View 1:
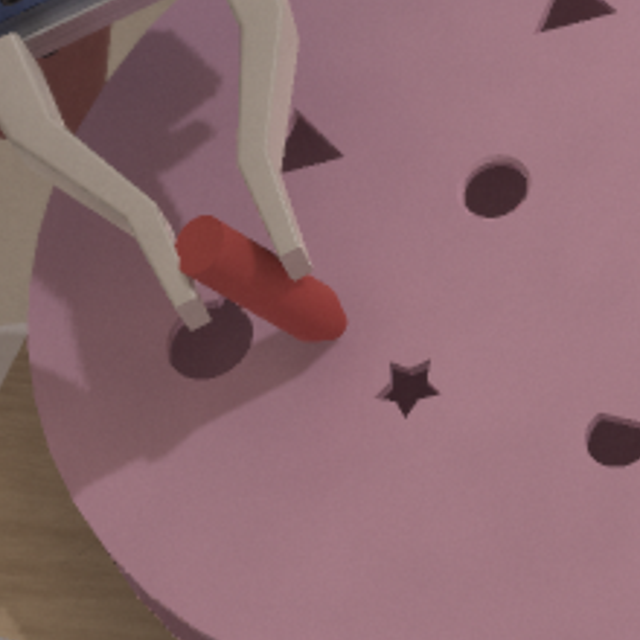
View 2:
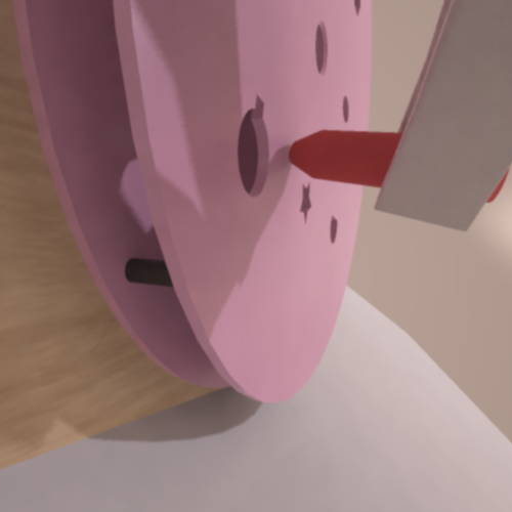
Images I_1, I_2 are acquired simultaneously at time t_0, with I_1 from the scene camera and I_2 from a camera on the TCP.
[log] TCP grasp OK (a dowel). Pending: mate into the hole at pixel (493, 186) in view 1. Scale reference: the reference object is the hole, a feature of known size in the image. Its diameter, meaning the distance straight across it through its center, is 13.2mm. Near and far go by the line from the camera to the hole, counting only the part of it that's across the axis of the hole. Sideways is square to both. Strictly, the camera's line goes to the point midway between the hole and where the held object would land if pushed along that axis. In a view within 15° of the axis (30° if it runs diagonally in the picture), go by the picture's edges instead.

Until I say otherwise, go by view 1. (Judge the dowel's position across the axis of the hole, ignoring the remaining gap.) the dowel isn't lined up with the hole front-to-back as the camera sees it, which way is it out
forward, toward the camera

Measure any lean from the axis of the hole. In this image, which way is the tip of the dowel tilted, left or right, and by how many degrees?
Right, 21 degrees

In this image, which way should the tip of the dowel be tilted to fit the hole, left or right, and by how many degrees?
Left, 21 degrees

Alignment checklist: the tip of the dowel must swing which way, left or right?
left

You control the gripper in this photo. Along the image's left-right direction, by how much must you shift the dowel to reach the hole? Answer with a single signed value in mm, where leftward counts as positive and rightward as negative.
-39.0 mm

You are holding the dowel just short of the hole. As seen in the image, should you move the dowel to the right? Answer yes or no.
Yes
